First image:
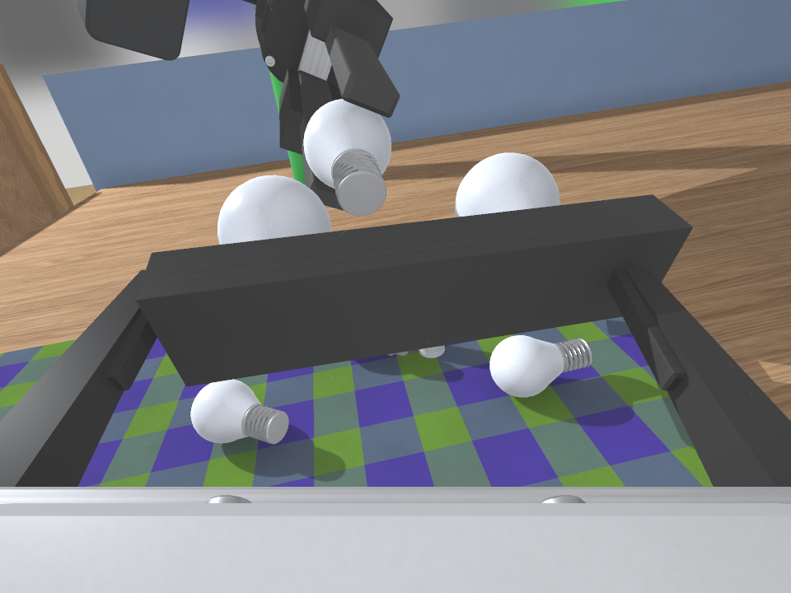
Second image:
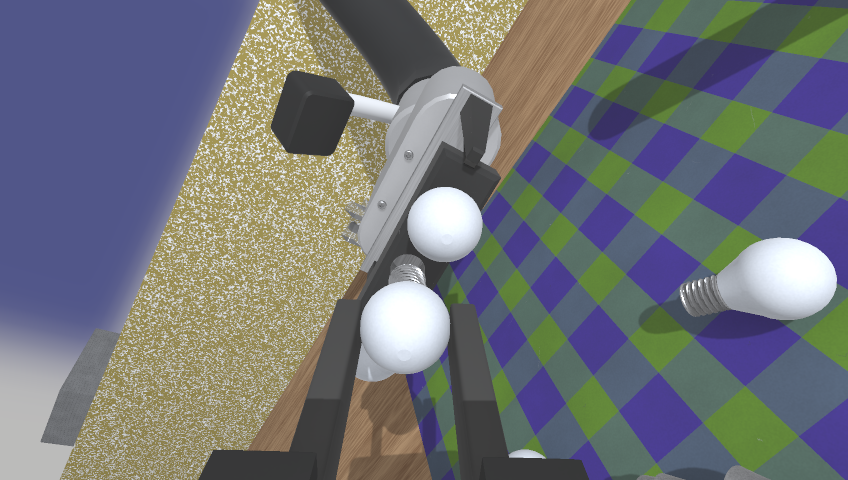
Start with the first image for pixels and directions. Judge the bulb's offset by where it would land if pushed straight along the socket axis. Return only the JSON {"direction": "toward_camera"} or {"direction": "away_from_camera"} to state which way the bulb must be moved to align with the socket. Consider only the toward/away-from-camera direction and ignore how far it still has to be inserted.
{"direction": "away_from_camera"}
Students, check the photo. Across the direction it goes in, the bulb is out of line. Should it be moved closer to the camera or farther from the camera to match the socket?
Farther
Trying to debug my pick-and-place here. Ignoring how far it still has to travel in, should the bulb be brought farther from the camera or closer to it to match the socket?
Farther
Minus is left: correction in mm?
7 mm
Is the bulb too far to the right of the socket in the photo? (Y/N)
N
